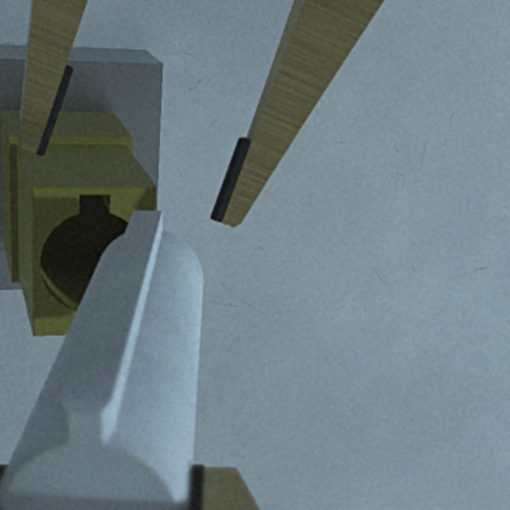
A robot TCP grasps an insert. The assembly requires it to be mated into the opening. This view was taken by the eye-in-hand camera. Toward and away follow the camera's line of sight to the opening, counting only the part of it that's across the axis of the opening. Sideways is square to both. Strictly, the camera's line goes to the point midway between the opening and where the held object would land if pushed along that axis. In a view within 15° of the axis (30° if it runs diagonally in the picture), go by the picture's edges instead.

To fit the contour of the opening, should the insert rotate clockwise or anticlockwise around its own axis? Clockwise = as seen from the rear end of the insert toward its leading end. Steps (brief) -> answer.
Across its leading end, its midline runs from (102, 279) to (197, 279)
Matched to the opening, that would run from (102, 277) to (197, 282)
So it's rolled about 3° anticlockwise
=> Clockwise

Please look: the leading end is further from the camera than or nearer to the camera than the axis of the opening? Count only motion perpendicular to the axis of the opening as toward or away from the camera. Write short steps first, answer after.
Leading end at (150, 279), opening at (94, 263)
Gap along the axis ≈ 11.5 mm
Pushed straight in, it lands at (141, 263)
Its miss has a component of 21.2 px further from the camera
Scale that way ≈ 3.93 px/mm
Offset = 21.2 / 3.93 = 5.4 mm
=> Further

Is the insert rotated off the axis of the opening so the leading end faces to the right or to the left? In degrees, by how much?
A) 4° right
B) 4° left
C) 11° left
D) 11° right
D

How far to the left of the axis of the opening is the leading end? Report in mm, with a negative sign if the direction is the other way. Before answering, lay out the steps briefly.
Leading end at (150, 279), opening at (94, 263)
Gap along the axis ≈ 11.5 mm
Pushed straight in, it lands at (141, 263)
Its miss has a component of 42.1 px to the right
Scale that way ≈ 4.16 px/mm
Offset = 42.1 / 4.16 = 10.1 mm
=> -10.1

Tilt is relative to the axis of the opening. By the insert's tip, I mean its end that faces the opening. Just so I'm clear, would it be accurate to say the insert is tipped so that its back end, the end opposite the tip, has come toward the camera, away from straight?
Yes

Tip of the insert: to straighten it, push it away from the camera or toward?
Toward
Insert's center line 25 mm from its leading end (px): (142, 310)
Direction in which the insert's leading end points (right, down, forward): [0.00, -0.36, 0.93]
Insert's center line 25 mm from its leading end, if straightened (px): (172, 319)
